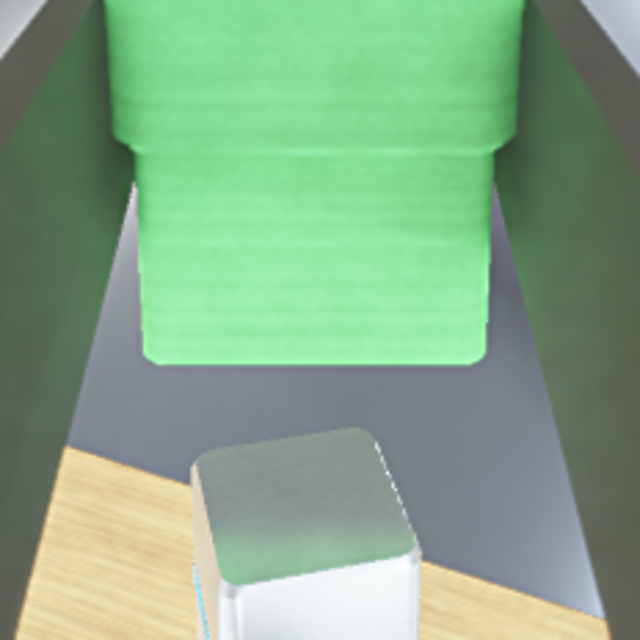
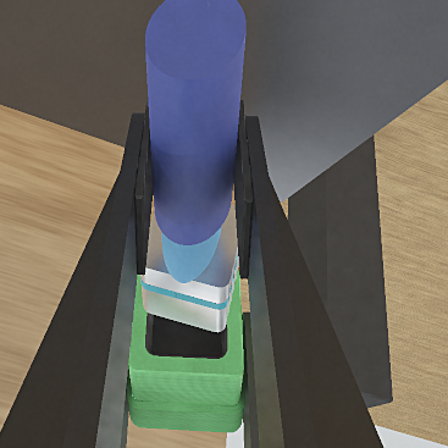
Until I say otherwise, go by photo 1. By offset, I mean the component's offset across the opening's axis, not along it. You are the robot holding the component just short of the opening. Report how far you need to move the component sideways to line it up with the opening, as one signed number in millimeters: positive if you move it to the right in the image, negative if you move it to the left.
+1.2 mm
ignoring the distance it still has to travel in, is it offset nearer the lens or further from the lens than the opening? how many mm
nearer the lens, 2.9 mm
